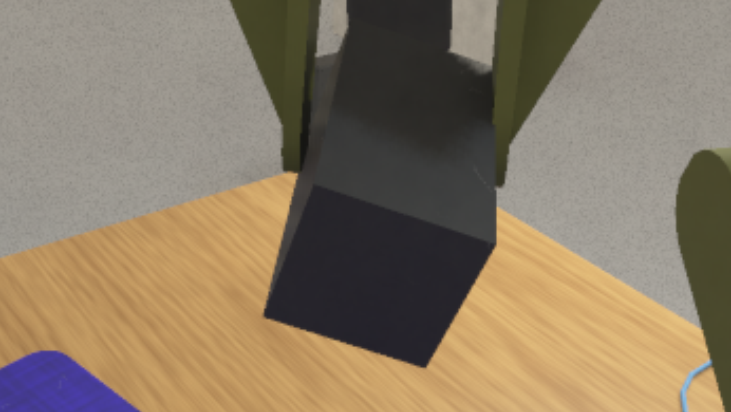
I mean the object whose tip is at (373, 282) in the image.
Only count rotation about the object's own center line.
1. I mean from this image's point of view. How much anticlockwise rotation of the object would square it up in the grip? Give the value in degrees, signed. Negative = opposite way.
17
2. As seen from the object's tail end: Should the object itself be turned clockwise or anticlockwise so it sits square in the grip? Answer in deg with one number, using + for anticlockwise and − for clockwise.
-17
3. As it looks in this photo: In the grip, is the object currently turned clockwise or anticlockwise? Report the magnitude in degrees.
17 degrees clockwise
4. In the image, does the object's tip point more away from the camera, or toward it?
toward
